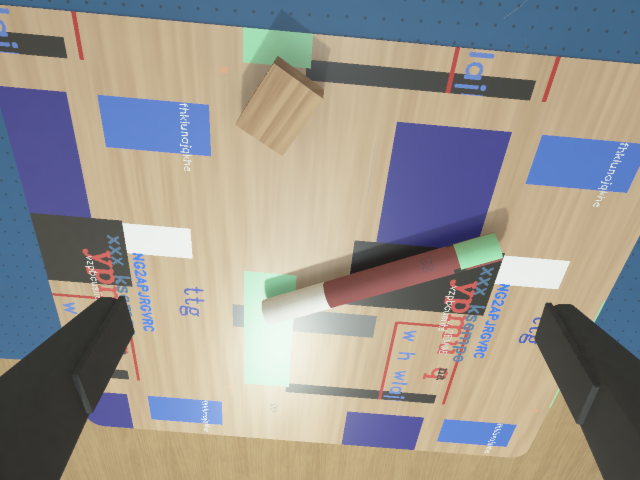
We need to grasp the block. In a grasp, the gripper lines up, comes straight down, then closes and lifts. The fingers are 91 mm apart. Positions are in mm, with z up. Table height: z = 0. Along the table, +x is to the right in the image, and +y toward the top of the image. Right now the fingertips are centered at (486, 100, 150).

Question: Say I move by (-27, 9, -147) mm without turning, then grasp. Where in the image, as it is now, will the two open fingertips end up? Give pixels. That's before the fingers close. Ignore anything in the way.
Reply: (183, 93) and (374, 94)

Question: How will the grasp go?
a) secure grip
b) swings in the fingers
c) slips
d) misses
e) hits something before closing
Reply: a
